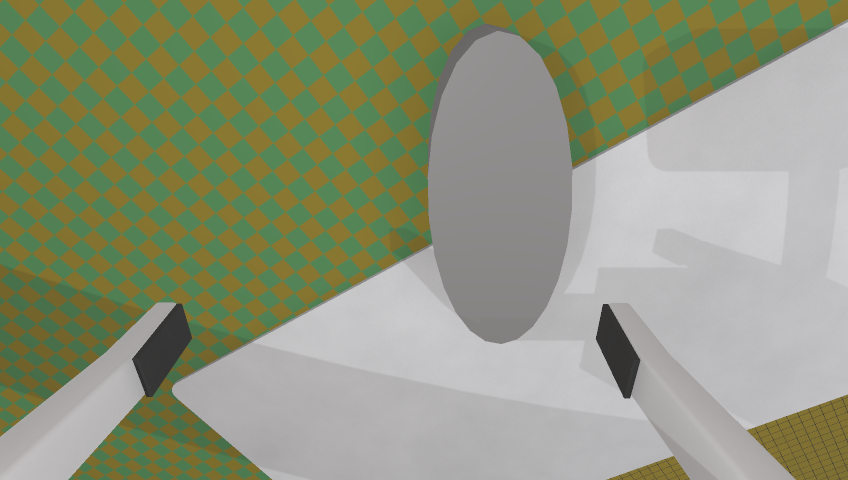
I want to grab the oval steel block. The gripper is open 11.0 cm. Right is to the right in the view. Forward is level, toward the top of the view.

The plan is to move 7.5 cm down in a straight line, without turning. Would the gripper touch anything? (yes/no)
yes
